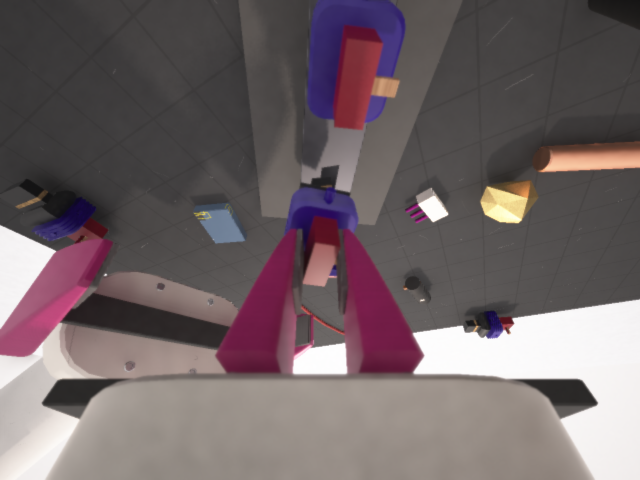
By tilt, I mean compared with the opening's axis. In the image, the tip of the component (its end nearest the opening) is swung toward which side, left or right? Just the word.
left
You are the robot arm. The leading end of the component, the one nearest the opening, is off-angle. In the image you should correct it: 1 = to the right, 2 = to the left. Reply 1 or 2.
1
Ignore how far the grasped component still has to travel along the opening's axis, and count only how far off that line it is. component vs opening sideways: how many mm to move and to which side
7 mm, right
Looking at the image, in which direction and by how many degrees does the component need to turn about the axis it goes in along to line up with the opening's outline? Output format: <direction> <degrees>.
counterclockwise 8
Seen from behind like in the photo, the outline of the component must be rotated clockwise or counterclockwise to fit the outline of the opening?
counterclockwise
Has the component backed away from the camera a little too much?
No
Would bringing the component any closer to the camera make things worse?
Yes
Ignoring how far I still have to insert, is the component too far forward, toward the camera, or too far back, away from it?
It's too far forward.
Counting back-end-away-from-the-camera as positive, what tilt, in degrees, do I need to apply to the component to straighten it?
9 degrees
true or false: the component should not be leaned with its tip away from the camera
true
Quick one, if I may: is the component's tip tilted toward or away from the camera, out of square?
Away
